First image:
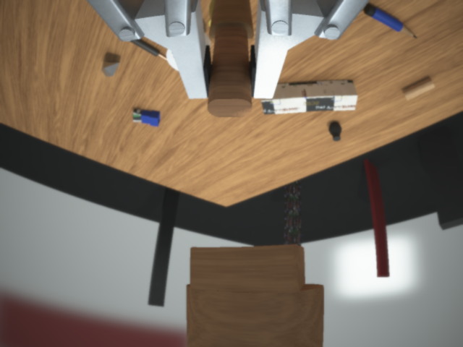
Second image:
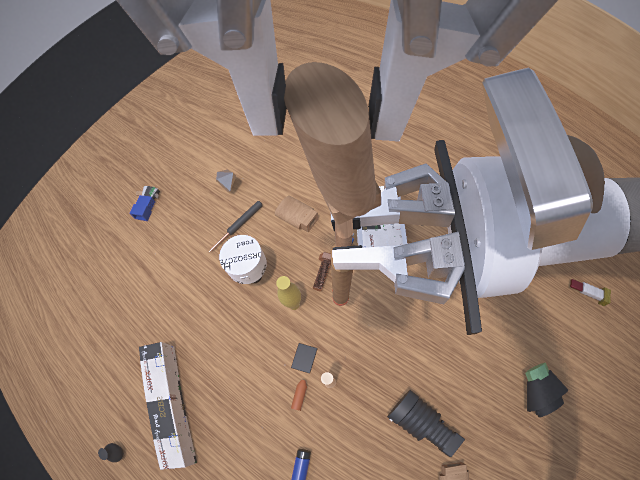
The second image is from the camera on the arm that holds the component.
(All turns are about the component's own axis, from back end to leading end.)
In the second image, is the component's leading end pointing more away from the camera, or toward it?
away
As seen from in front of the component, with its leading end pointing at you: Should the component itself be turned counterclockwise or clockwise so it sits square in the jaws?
counterclockwise
